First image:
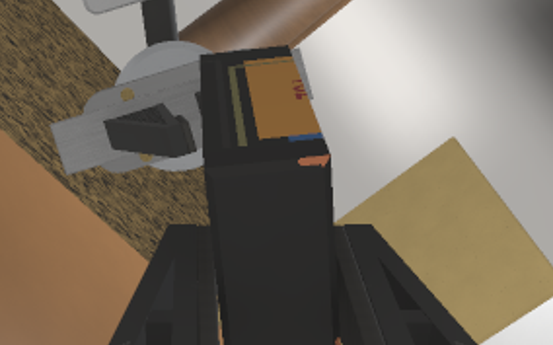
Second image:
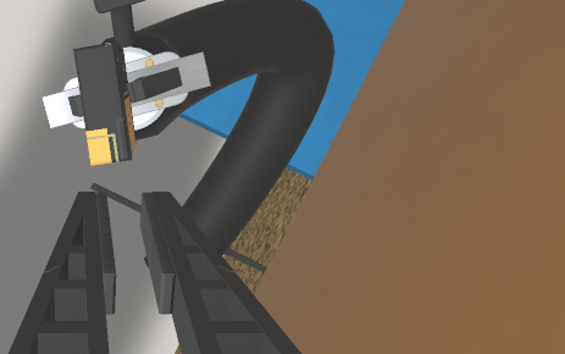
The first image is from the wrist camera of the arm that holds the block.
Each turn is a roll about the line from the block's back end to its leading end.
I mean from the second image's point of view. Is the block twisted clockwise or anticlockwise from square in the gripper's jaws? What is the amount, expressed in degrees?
6° clockwise
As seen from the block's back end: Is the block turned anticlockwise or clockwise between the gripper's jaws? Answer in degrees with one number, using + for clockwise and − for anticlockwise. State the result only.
-6
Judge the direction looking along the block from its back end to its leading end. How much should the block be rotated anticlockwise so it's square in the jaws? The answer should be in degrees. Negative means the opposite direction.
-6
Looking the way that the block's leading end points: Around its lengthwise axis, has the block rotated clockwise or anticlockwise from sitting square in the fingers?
anticlockwise
